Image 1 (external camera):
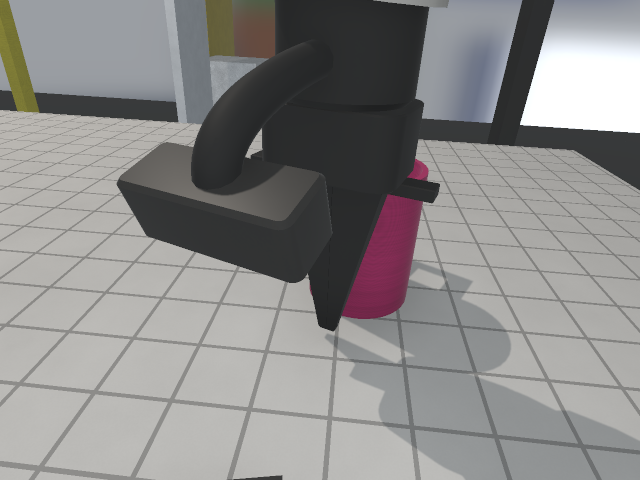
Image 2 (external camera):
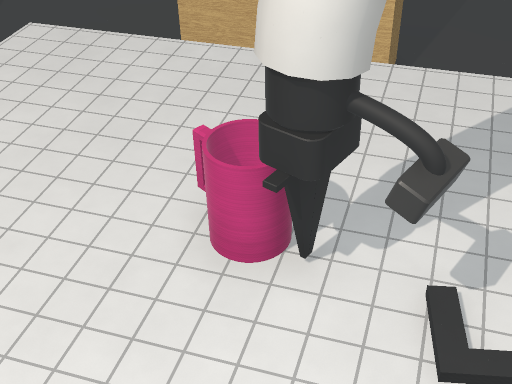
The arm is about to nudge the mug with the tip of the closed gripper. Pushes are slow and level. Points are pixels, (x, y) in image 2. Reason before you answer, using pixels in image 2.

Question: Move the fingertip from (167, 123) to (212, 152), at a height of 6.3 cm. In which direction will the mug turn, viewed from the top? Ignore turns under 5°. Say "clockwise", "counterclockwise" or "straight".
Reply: Center of mass: (244, 192)
Looking along the push, its line passes 0.1 cm right of the center of mass.
That leaves almost no lever to turn it.
Answer: straight
